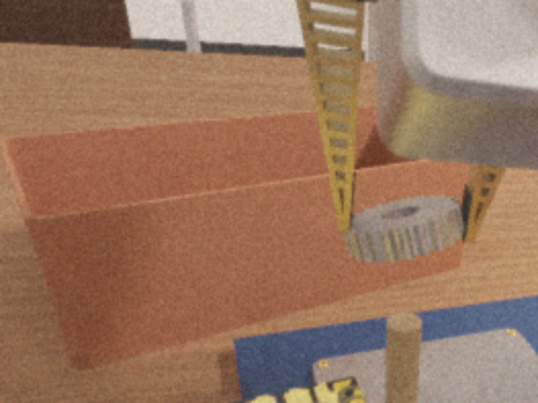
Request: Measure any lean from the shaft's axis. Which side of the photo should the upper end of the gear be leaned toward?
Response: The right.
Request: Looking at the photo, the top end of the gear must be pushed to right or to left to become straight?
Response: right
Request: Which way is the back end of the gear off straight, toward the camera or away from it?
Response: Away from the camera, by 10°.
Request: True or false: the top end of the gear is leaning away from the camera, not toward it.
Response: True
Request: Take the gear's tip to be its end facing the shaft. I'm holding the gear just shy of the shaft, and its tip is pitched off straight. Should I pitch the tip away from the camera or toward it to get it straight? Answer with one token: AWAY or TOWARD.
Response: AWAY
